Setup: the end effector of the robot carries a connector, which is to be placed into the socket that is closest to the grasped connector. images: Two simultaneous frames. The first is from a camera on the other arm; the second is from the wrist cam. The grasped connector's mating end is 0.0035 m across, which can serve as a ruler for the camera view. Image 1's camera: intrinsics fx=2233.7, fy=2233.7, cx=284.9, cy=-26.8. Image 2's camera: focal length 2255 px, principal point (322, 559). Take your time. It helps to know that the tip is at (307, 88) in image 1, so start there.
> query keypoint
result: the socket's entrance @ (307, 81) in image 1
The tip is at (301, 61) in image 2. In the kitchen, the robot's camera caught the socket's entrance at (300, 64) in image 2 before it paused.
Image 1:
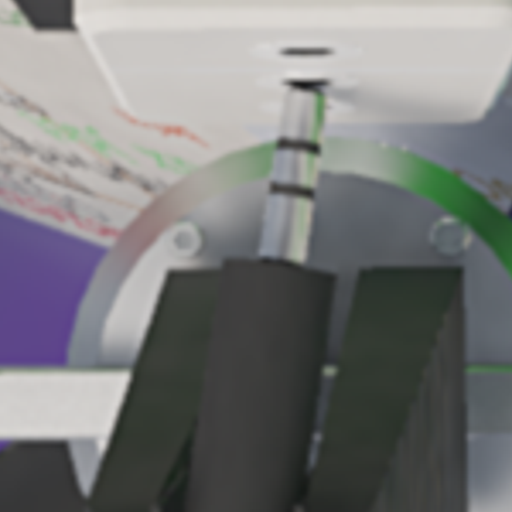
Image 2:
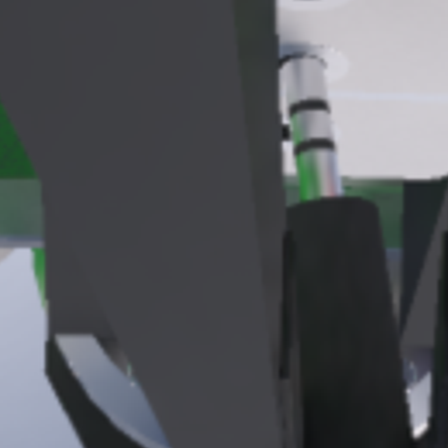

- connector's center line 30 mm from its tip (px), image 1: (248, 476)
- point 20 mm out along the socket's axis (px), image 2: (296, 291)
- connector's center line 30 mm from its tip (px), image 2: (352, 404)
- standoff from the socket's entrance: 0 mm
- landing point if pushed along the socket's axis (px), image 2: (301, 57)
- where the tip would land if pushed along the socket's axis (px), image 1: (307, 84)
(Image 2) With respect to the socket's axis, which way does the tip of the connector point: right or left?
left
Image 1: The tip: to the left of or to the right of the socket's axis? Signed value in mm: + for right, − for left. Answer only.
0
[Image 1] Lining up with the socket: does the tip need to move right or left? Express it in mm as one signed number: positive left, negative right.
0
